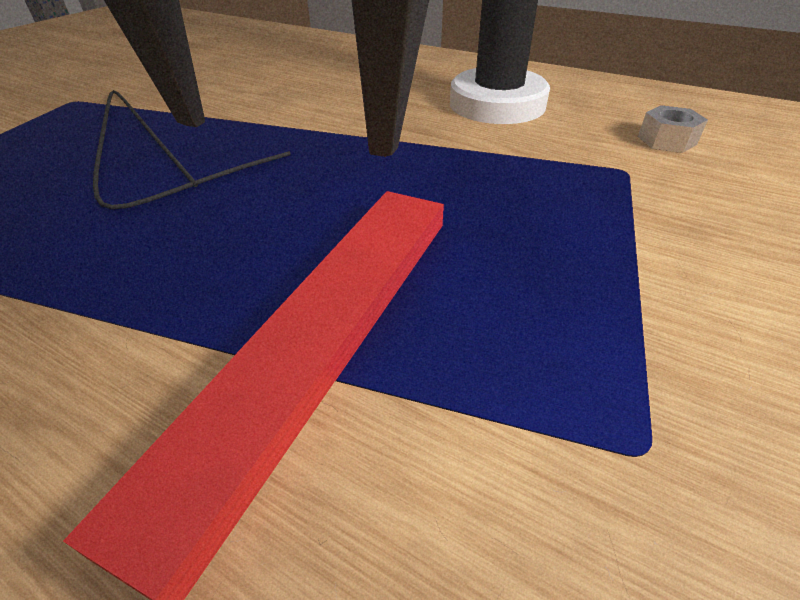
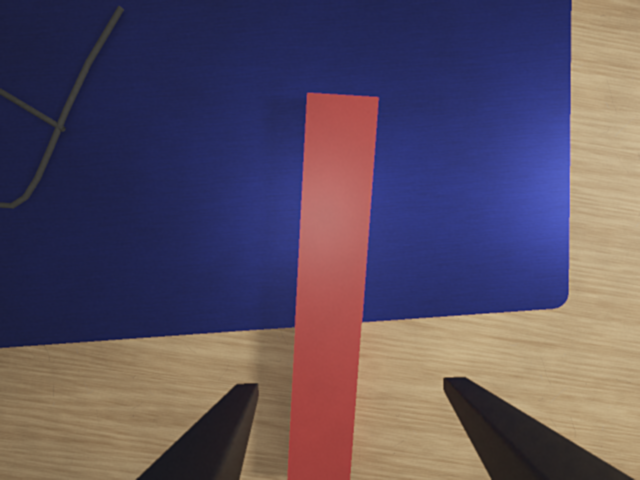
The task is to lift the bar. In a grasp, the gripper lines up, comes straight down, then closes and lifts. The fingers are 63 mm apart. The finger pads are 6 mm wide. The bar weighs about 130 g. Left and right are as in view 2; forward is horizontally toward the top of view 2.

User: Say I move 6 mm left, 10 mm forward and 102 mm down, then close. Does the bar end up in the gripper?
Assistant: Yes

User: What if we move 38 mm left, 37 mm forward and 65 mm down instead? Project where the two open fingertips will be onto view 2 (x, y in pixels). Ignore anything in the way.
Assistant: (202, 253) and (327, 249)

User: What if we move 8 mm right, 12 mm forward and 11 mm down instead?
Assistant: (284, 343) and (456, 338)

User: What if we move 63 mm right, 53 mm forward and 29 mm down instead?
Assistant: (424, 227) and (580, 222)

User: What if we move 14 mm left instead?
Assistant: (218, 389) and (403, 383)

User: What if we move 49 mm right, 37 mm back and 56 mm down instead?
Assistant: (374, 401) and (499, 397)

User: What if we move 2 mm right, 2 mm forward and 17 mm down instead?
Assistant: (271, 362) and (434, 357)

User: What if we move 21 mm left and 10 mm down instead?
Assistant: (205, 375) and (376, 370)

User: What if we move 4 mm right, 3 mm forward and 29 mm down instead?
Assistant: (278, 345) and (429, 341)
